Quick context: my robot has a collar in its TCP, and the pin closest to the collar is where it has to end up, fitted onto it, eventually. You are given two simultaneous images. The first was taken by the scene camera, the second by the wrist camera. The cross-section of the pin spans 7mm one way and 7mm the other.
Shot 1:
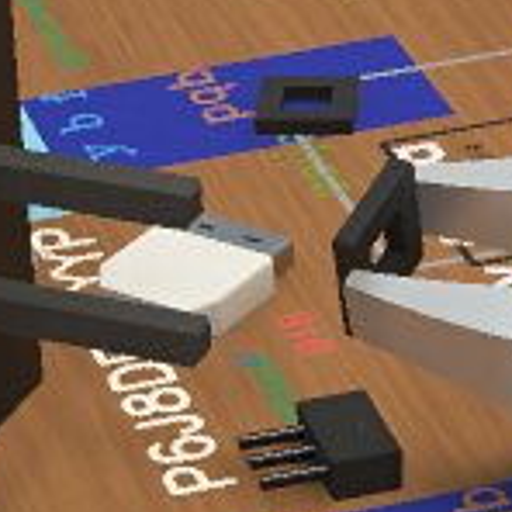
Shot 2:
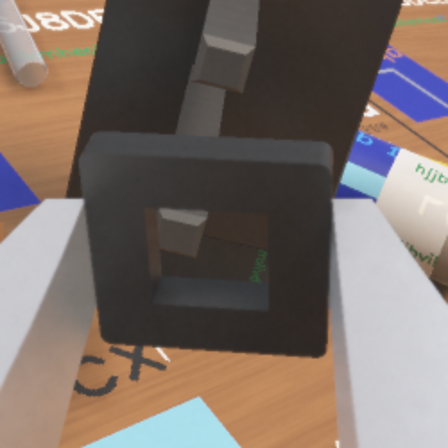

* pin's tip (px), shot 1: (196, 205)
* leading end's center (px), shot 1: (367, 245)
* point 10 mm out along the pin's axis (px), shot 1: (249, 214)
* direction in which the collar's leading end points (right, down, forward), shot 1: [-0.87, -0.27, 0.41]
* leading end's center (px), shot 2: (215, 234)
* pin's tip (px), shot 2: (222, 67)
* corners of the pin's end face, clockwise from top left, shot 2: (207, 45), (246, 54), (236, 88), (198, 79)
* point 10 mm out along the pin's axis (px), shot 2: (216, 102)
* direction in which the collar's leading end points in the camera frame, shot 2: [0.09, -0.44, 0.89]
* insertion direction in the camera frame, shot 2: [0.00, -0.40, 0.92]
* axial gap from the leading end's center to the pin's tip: 31.0 mm
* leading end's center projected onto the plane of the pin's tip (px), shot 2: (232, 95)
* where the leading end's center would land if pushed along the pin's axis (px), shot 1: (203, 217)
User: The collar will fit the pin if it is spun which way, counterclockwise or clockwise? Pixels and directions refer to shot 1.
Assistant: clockwise
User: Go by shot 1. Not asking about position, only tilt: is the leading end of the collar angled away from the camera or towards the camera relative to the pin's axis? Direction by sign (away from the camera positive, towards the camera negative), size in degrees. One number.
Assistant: 2
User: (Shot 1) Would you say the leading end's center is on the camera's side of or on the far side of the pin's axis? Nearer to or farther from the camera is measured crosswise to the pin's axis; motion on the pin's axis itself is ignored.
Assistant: far side
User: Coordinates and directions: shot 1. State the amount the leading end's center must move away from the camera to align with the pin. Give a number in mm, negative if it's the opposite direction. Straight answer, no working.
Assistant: -3.8
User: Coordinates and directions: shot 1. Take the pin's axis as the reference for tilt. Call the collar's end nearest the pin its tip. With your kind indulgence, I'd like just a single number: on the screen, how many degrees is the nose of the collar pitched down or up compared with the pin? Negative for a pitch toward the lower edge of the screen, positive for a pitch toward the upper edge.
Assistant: +5°
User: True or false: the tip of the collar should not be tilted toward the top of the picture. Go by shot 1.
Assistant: True
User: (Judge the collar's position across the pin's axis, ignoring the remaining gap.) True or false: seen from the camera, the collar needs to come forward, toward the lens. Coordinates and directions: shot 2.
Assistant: True
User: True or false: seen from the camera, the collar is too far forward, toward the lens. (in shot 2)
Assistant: False
